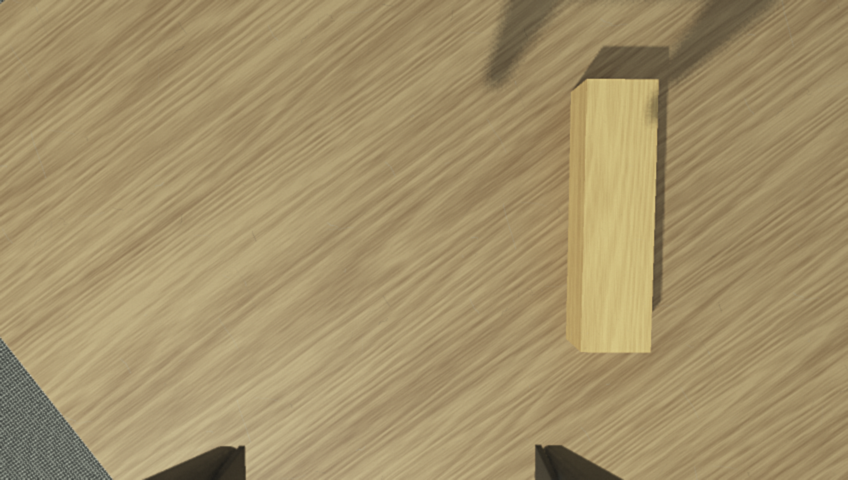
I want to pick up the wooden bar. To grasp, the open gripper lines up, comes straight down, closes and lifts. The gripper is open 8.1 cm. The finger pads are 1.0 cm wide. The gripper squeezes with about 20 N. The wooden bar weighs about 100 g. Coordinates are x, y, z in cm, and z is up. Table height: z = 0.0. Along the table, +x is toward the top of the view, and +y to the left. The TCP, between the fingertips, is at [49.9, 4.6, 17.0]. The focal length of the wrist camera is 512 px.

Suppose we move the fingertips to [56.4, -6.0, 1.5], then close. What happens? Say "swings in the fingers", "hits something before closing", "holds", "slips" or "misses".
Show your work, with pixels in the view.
Open fingertips: [522, 219] and [663, 218]
Their height above the table: 1.5 cm
Way in: clear.
The fingers overlap it by 1.5 cm from their tips.
Width at the pads: 3.8 cm
Once gripped, the pads press on it head-on.
Weight: about 100 g
Center of mass: [609, 217], 0.1 cm horizontally from the middle of where it's gripped
The pads can hold that.
Answer: holds
